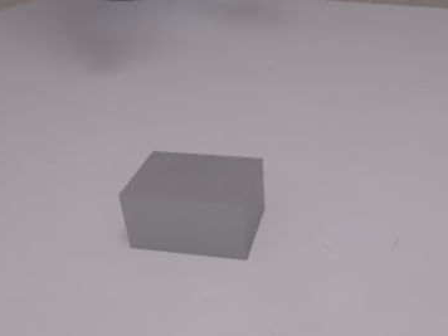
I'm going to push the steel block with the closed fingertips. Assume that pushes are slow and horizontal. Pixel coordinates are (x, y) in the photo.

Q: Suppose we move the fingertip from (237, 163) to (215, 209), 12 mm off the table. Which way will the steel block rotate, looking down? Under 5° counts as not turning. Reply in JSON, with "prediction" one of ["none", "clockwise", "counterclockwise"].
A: {"prediction": "clockwise"}
